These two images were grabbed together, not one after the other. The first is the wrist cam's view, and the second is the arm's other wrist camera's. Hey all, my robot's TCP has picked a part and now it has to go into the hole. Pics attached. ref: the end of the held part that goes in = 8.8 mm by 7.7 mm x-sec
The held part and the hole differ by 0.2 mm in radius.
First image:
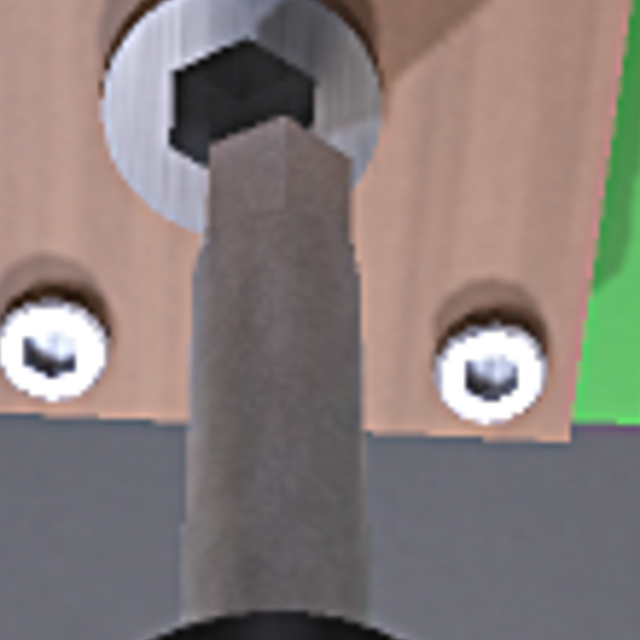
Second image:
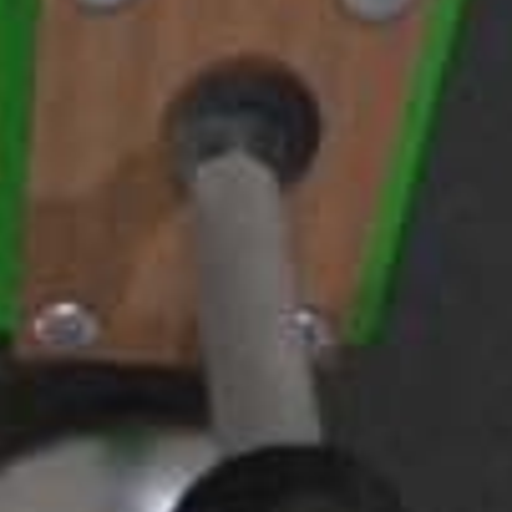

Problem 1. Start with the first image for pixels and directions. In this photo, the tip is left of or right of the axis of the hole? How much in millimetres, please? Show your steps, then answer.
Tip at (276, 182), hole at (242, 113)
Gap along the axis ≈ 7.9 mm
Pushed straight in, it lands at (275, 113)
Its miss has a component of 33.6 px right
Scale that way ≈ 17.72 px/mm
Offset = 33.6 / 17.72 = 1.9 mm
Final answer: Right, 1.9 mm
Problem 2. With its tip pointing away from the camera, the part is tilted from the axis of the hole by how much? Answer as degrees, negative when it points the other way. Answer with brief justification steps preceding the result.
If it were straight, the part would be seen about 28° from end-on
It's seen about 31° from end-on
Its rear end leans 31 - 28 = 3° farther from the camera, so its tip points closer to the camera
Final answer: -3
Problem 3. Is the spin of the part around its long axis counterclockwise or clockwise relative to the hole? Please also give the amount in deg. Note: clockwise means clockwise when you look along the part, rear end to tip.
Clockwise, 2°
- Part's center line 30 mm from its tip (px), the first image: (276, 508)
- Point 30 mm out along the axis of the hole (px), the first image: (239, 399)
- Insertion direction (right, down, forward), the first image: [0.00, -0.69, 0.73]
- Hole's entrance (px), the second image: (242, 139)
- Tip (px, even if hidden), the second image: (229, 186)
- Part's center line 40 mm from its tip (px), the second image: (269, 450)
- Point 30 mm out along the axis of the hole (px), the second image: (269, 330)
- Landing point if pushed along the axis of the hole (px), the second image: (223, 139)
